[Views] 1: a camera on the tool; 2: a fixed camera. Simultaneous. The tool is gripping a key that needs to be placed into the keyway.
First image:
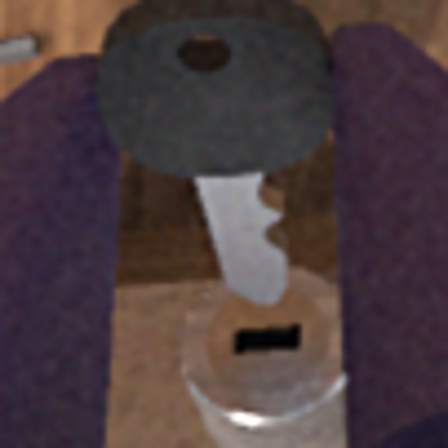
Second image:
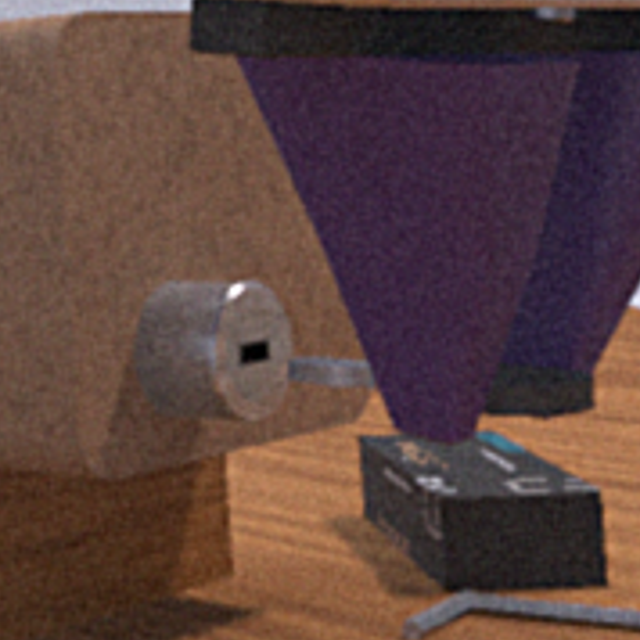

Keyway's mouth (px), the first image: (267, 339)
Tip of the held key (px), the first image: (267, 292)
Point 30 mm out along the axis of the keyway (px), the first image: (215, 163)
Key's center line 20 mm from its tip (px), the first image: (235, 164)
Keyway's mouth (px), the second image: (254, 352)
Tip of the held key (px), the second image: (292, 368)
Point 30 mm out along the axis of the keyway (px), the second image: (464, 361)
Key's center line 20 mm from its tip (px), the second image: (433, 382)
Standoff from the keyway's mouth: 6 mm
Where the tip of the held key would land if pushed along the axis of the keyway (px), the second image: (251, 366)
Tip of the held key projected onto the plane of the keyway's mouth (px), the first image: (275, 323)
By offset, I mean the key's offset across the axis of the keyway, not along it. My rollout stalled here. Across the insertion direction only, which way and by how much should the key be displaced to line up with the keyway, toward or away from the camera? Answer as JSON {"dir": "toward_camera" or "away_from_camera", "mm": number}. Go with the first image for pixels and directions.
{"dir": "toward_camera", "mm": 2}
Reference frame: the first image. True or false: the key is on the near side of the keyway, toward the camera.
False
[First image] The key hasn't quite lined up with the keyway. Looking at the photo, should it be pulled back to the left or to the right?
It should be pulled back to the left.
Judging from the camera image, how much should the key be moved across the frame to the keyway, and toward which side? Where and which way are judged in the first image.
1 mm toward the left
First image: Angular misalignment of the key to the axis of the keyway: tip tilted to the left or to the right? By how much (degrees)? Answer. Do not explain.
1° left
